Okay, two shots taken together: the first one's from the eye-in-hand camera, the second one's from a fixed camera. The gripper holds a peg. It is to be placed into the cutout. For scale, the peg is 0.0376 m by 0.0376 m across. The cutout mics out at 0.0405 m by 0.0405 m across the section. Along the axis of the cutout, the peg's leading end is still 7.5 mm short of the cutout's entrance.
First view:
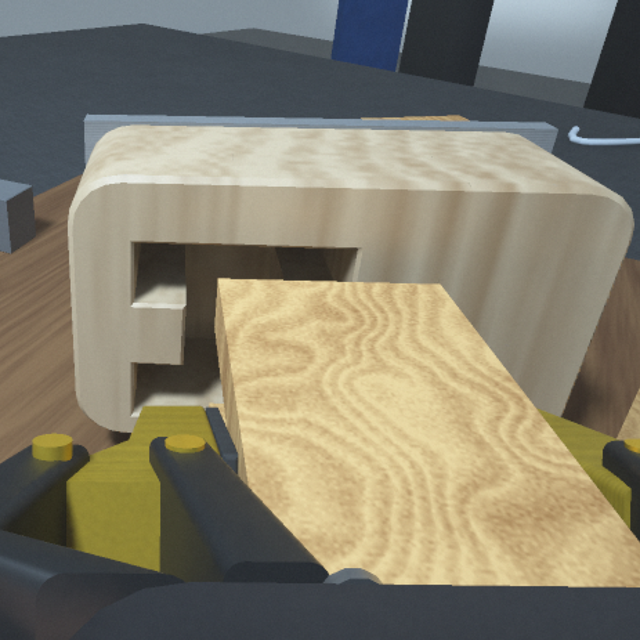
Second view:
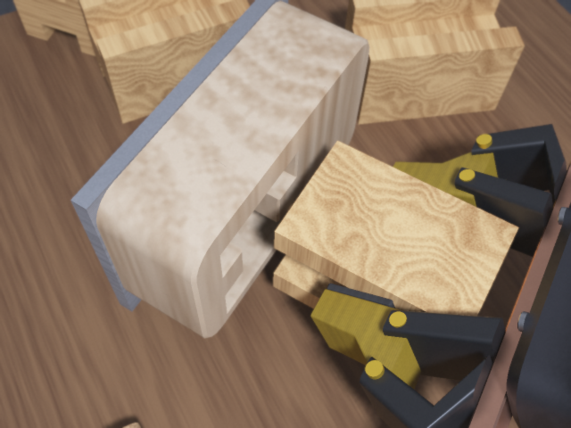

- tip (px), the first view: (314, 369)
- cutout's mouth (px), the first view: (236, 339)
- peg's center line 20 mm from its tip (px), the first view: (340, 449)
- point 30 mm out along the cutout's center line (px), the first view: (252, 453)
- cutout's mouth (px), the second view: (261, 235)
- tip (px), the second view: (304, 216)
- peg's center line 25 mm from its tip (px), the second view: (374, 252)
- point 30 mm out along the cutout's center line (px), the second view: (345, 282)
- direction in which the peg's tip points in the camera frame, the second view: [-0.86, -0.45, 0.24]
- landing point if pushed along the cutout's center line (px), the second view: (284, 205)
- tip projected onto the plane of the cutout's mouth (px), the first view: (306, 345)
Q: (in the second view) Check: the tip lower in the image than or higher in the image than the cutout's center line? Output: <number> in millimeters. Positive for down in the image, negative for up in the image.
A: -12
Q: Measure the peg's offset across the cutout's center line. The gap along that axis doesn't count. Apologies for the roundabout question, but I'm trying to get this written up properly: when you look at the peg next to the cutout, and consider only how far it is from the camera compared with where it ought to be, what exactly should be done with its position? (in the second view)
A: Move it closer to the camera
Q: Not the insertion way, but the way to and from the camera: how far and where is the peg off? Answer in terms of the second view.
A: 7 mm too far from the camera
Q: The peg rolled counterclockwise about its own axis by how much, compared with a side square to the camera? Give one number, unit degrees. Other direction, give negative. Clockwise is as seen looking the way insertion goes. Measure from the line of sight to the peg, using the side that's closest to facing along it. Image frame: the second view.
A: -28
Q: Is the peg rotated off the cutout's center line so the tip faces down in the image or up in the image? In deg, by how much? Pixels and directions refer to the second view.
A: 1° down
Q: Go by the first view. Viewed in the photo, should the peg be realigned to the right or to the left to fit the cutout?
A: Left
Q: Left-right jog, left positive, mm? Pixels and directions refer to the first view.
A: 13 mm
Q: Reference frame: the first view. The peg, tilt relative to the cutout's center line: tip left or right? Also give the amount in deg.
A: 1° left
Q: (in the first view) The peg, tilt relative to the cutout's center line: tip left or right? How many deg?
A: 1° left
